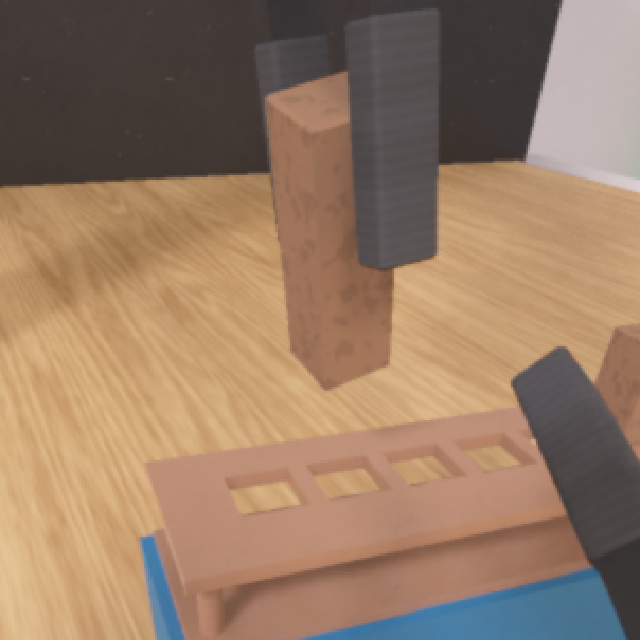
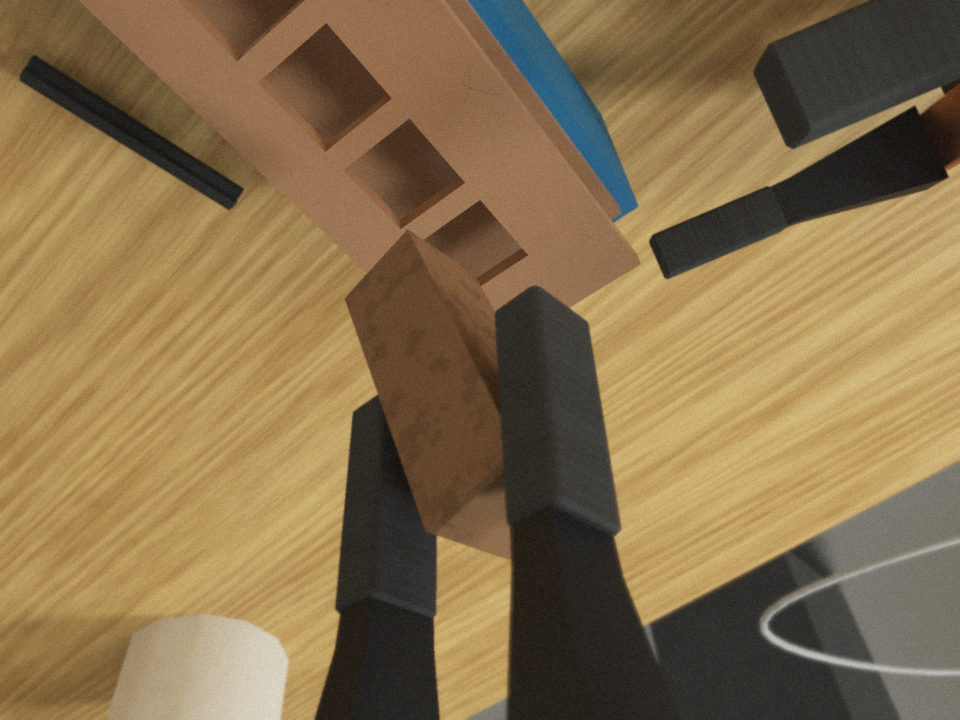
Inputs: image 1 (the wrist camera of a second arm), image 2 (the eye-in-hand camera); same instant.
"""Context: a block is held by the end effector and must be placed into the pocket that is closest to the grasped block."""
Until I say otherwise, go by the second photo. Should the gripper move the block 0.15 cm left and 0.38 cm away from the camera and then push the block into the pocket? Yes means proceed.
No. That move goes the wrong way. Swing the block's rear end 16° left, pivoting on its leading end. Twist it 7° clockwise, as seen from its rear end. Move the block 0.15 cm left and 0.38 cm towards the camera. Then guide it straight in.
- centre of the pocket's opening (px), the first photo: (347, 476)
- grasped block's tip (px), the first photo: (339, 360)
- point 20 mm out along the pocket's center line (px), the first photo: (356, 394)
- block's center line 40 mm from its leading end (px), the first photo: (332, 136)
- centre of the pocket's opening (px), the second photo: (404, 176)
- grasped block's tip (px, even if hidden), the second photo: (409, 283)
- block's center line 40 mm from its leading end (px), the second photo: (499, 479)
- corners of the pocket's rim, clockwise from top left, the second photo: (342, 170), (409, 118), (465, 182), (400, 229)
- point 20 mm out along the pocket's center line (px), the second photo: (401, 236)
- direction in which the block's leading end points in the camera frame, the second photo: [-0.33, -0.64, 0.70]
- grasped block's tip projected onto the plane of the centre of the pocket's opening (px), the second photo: (412, 196)
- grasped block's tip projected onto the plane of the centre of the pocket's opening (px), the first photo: (329, 476)
